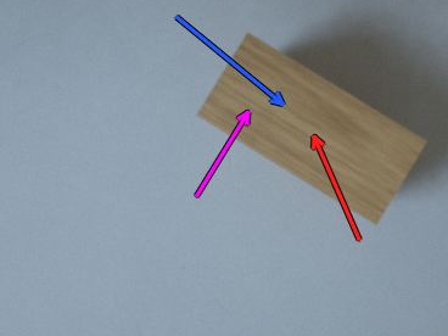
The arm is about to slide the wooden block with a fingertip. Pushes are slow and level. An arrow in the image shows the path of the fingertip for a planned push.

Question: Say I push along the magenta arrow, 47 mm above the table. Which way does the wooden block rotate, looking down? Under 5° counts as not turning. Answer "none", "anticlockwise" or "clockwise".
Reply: clockwise
